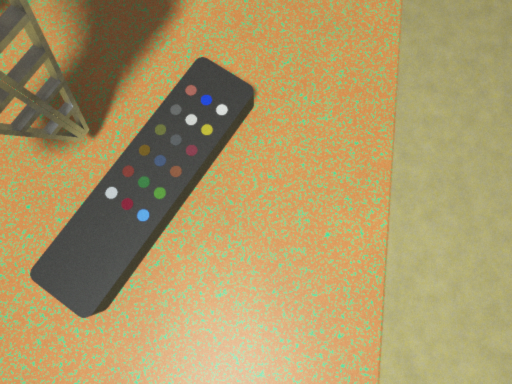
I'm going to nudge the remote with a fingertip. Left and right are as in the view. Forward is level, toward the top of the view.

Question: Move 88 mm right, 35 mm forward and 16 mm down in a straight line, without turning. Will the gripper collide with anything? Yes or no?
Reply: Yes
